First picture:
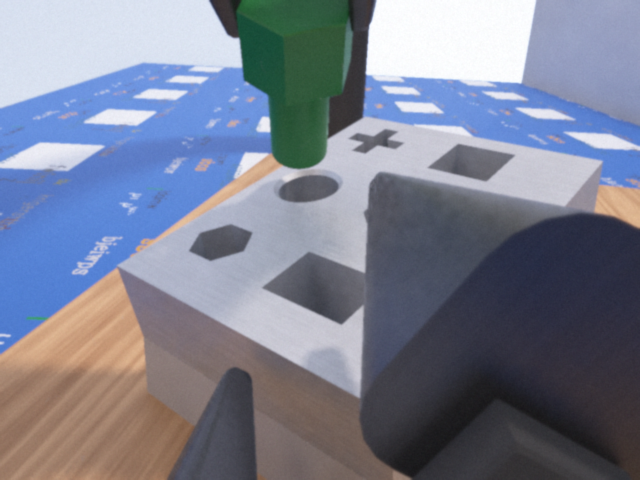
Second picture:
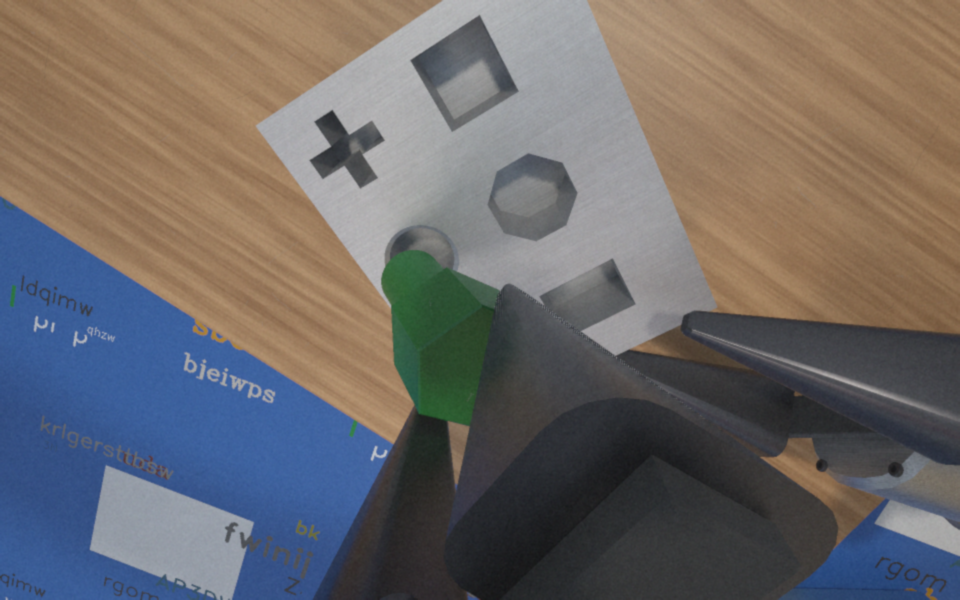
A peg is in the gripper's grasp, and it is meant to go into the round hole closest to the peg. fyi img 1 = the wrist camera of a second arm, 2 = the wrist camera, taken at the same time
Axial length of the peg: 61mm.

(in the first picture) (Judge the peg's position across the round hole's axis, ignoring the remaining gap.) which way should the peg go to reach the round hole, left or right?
right

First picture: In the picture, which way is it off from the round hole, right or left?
left

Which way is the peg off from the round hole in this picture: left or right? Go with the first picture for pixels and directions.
left

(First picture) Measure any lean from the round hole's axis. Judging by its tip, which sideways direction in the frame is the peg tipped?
Left

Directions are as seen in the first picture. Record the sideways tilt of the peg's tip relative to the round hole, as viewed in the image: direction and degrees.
Left, 6°

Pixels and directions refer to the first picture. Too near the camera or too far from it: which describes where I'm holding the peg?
Too far from it.

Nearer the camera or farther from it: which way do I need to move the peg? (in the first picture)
Nearer the camera.

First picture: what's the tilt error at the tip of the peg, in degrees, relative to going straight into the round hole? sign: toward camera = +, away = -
-21°
